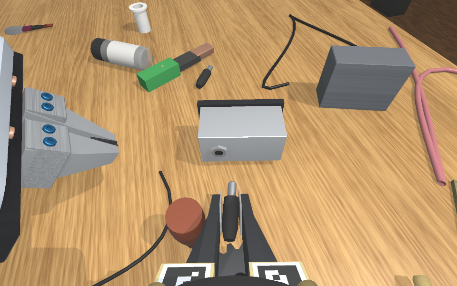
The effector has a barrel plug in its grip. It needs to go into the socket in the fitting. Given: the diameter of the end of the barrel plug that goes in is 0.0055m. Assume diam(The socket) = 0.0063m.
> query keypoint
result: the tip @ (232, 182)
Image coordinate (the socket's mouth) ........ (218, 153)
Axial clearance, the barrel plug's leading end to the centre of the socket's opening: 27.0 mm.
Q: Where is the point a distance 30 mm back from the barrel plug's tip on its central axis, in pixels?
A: (229, 229)
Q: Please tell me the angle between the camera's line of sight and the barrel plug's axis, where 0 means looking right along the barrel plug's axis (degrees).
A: 62 degrees
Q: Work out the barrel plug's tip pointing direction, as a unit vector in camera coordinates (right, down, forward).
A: [0.06, -0.79, 0.61]
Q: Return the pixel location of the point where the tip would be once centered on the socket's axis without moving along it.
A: (218, 186)
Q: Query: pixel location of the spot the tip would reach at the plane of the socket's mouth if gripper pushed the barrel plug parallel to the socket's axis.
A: (231, 148)
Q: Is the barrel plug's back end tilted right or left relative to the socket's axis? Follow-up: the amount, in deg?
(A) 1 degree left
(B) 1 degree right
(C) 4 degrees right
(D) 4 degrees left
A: D
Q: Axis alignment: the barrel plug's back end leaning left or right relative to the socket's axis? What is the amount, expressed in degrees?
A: Left, 4 degrees
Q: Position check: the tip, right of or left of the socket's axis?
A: Right
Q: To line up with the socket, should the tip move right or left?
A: Left
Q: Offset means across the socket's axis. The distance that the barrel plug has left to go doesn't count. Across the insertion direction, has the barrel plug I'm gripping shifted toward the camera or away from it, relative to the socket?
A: It has shifted toward the camera.
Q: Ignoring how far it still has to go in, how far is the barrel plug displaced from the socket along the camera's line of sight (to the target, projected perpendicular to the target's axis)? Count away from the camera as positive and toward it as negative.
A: -4.9 mm
